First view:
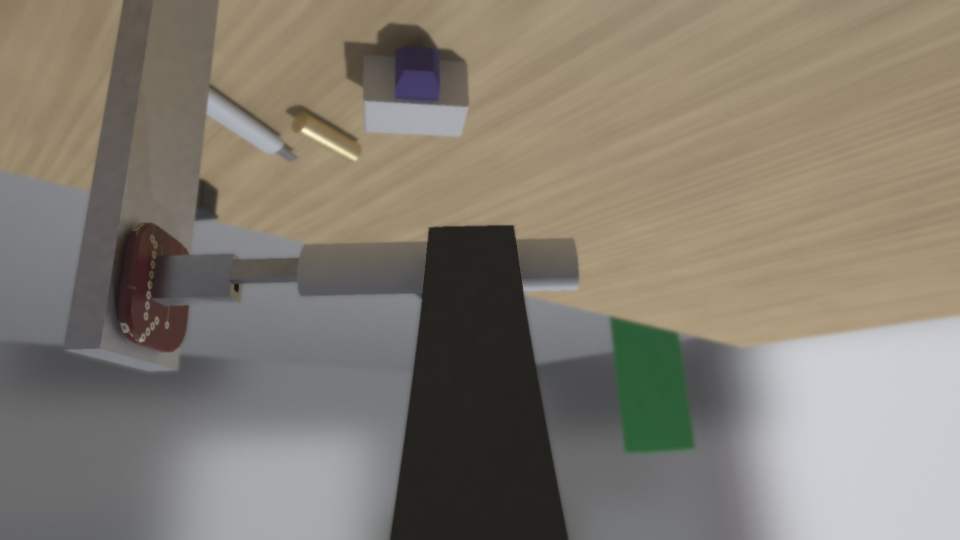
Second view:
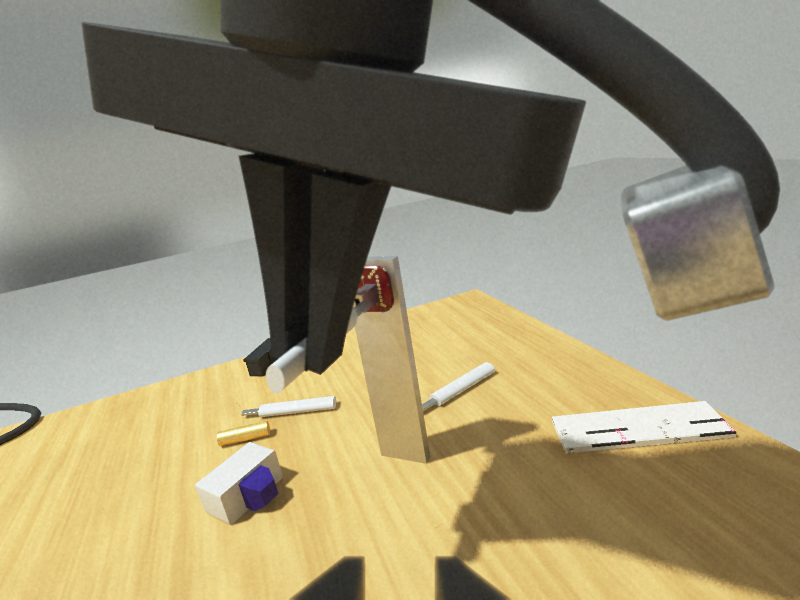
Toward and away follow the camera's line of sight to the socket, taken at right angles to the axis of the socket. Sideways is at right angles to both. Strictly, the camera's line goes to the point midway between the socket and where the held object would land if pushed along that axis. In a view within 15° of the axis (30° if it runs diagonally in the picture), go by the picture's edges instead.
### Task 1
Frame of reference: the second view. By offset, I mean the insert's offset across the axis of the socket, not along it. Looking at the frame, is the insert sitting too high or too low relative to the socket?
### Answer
Too low
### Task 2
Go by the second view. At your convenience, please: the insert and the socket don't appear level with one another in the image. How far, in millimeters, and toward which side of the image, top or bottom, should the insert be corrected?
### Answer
Toward the top, 2 mm
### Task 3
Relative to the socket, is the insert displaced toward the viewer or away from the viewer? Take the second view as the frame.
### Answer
Toward the viewer
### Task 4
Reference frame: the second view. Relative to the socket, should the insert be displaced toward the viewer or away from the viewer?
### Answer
Away from the viewer
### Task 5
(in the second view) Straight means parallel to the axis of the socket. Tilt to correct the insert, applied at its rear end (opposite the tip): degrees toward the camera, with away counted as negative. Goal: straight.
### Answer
-2.1°
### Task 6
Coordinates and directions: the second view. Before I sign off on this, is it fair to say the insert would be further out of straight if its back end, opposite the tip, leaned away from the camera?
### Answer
No
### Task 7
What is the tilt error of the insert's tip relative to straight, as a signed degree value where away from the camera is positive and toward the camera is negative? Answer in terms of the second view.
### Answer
+2.1°
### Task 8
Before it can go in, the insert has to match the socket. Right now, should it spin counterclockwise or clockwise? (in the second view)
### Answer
counterclockwise
